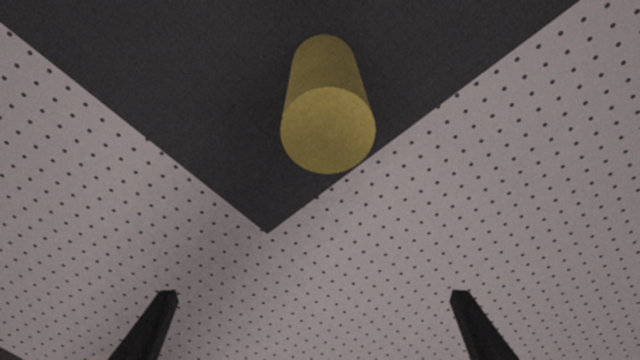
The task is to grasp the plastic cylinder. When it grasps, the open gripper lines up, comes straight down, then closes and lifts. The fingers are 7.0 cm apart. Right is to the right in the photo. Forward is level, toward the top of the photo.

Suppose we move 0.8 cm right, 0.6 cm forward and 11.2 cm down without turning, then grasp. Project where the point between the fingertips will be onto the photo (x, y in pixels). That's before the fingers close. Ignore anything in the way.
(330, 109)

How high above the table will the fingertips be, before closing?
5.3 cm

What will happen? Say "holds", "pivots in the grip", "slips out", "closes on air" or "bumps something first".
holds

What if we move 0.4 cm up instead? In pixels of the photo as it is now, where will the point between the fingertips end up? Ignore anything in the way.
(314, 307)

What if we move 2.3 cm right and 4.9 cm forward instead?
(434, 116)
